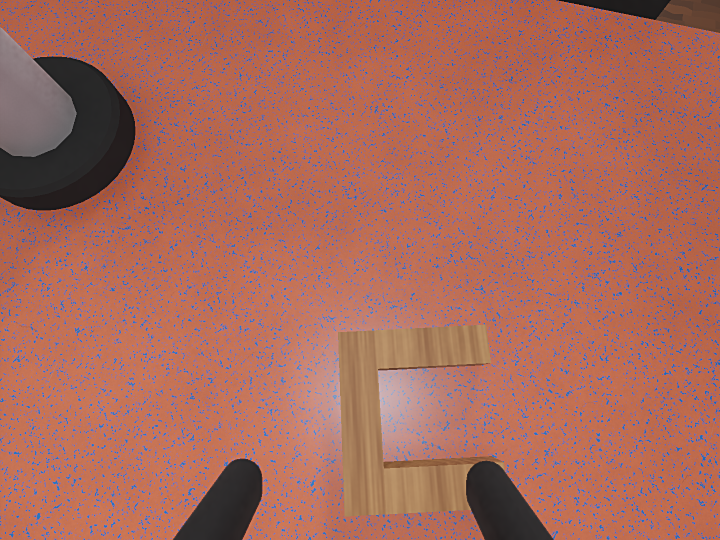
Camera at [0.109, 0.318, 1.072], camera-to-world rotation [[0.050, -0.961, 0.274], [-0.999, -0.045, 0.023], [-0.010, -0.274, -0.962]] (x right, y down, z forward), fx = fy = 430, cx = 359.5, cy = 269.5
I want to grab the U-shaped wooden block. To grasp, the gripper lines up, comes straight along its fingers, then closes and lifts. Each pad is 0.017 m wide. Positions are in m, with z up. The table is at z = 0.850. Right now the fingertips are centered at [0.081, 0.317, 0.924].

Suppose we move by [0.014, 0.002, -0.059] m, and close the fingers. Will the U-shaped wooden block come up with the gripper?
Yes

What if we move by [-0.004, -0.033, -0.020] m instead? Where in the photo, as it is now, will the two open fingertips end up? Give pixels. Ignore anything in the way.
[367, 488] and [546, 490]

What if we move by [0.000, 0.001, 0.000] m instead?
[261, 482] and [462, 484]

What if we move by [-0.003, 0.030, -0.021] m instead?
[193, 475] and [367, 477]
